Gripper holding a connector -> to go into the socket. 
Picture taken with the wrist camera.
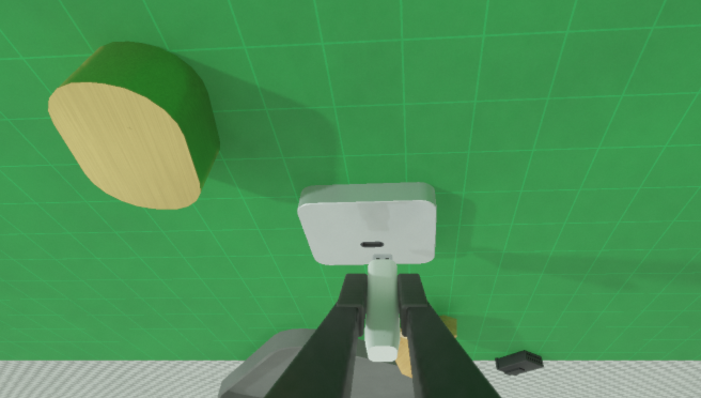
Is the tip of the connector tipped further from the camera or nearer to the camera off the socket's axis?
Further

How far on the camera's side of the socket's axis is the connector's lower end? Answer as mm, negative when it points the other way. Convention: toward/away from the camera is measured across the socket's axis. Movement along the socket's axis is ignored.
4.1

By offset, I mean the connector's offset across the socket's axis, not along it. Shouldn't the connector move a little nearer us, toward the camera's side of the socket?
No

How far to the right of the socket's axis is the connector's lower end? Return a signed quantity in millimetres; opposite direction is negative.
4.5

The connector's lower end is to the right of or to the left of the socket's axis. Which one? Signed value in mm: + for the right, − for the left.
4.5

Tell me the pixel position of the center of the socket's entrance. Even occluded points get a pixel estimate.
(372, 244)

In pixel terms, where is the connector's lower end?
(382, 256)

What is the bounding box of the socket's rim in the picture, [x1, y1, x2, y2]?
[361, 242, 382, 246]

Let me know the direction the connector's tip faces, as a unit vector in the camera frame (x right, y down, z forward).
[0.00, -0.40, 0.92]

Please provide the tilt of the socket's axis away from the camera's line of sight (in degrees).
58

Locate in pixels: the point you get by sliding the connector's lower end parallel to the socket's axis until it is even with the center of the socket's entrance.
(382, 239)

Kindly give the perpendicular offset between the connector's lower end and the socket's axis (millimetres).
6.0
